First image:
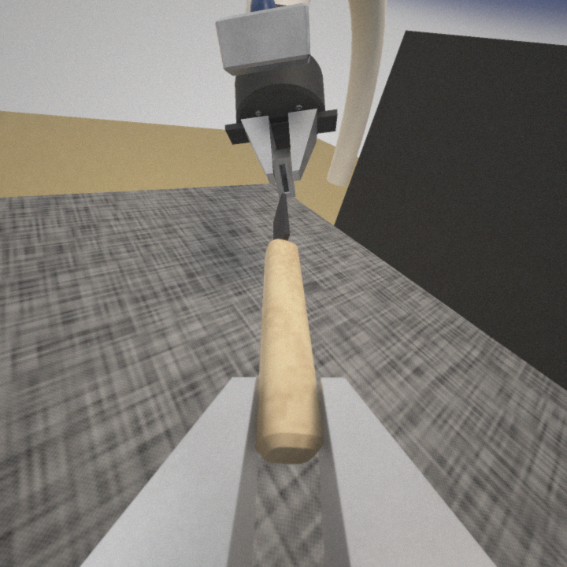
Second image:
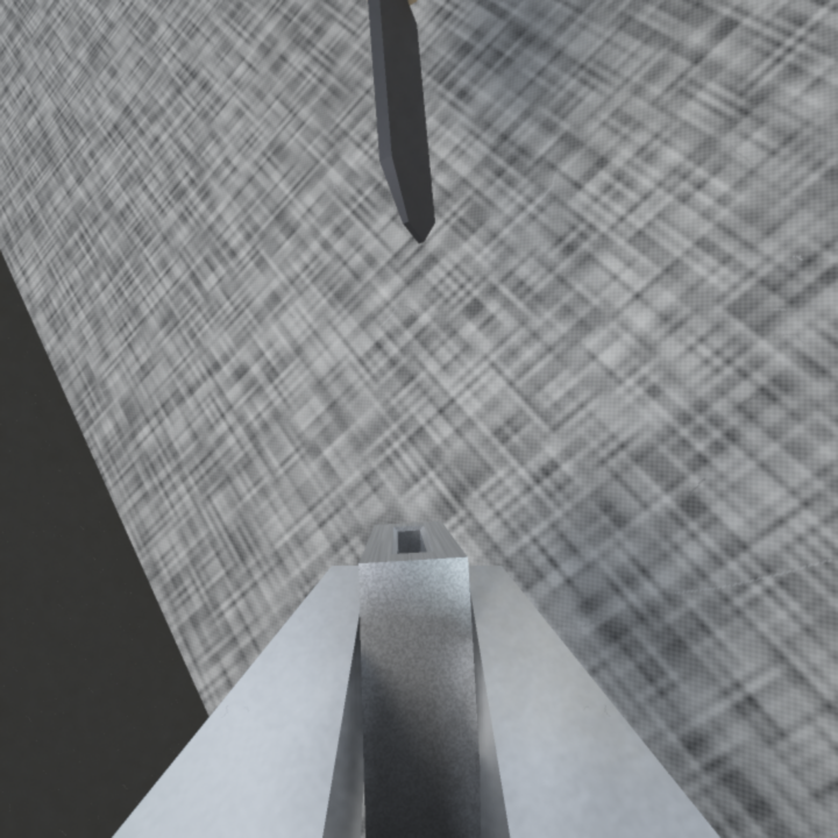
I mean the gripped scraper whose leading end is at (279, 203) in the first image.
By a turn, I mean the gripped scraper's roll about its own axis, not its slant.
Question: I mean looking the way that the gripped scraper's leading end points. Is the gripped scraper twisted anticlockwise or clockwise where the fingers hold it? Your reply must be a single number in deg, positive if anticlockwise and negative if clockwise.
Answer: -18.1

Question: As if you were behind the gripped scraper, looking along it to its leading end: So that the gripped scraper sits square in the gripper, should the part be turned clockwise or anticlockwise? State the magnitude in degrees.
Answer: Anticlockwise, 18.1 deg

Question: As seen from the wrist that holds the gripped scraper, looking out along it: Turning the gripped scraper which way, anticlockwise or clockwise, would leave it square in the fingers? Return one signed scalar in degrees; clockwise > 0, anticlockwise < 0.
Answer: -18.1

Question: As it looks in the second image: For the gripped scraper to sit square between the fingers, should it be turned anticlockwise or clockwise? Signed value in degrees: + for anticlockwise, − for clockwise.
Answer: -18.1
